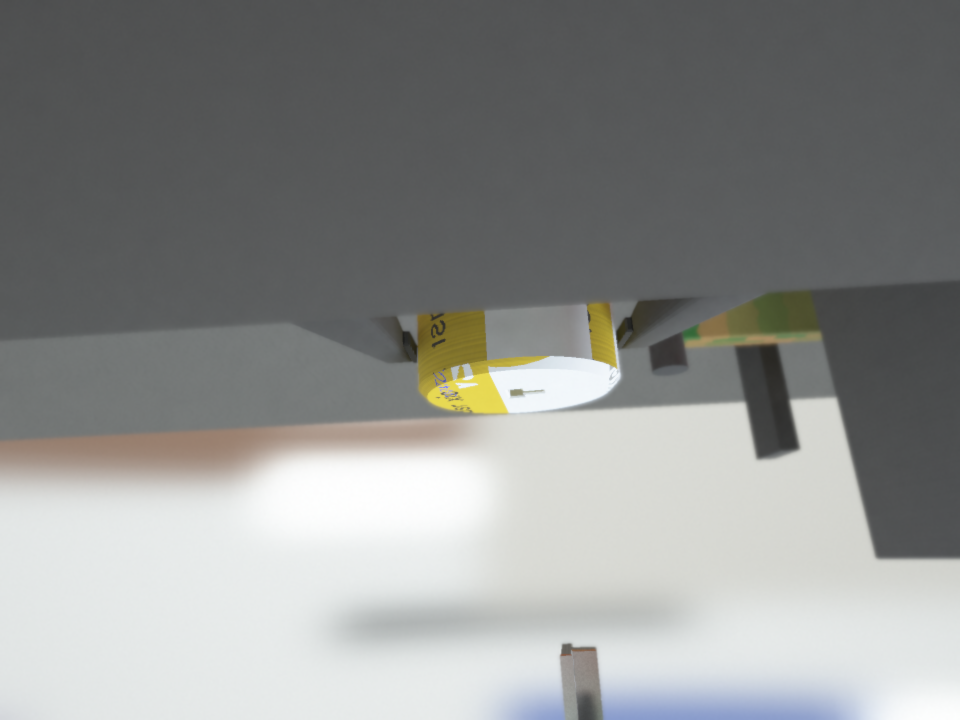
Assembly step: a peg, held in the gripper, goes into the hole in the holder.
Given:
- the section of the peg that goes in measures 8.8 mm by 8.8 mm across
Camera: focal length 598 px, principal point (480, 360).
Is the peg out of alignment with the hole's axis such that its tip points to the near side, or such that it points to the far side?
Near side
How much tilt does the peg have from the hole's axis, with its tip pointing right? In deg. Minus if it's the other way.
0
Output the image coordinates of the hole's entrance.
(526, 392)
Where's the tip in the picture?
(578, 648)
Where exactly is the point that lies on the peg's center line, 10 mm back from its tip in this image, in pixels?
(582, 692)
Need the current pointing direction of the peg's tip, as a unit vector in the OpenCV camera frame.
[-0.07, -0.98, 0.17]
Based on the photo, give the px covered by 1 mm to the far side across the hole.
0.9
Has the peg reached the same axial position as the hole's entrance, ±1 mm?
No
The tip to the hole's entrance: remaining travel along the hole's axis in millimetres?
64.2 mm
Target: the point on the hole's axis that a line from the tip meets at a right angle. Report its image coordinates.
(544, 649)
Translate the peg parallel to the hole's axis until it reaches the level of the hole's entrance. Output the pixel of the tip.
(555, 390)
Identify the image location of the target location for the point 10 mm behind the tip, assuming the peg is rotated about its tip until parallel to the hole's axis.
(582, 694)
